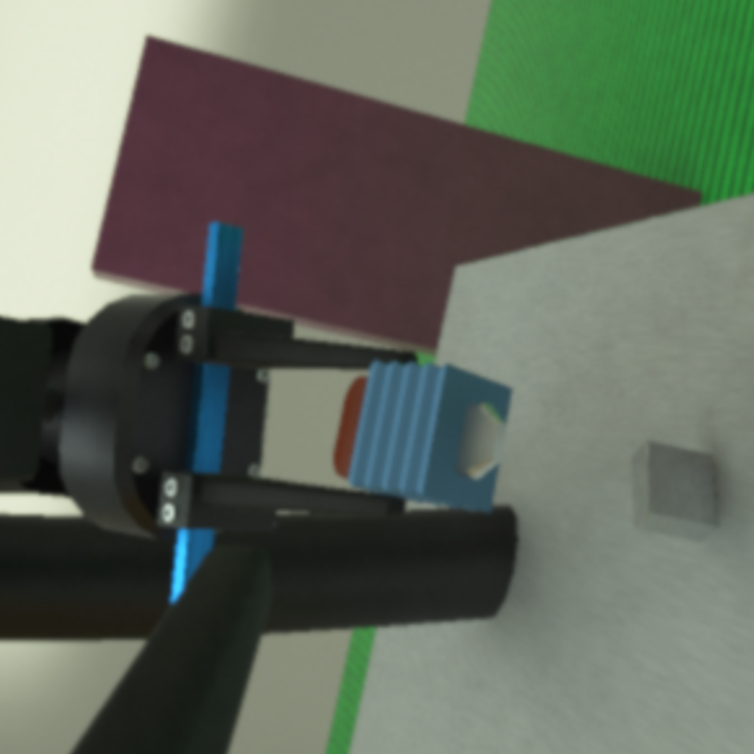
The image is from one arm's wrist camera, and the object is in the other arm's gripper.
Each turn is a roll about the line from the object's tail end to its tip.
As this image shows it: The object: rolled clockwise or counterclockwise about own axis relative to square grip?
Clockwise
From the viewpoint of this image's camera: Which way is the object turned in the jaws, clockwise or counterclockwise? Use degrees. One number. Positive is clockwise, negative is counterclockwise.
8
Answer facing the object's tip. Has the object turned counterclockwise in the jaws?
No
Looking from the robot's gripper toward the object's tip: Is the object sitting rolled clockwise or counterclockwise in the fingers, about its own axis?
Counterclockwise
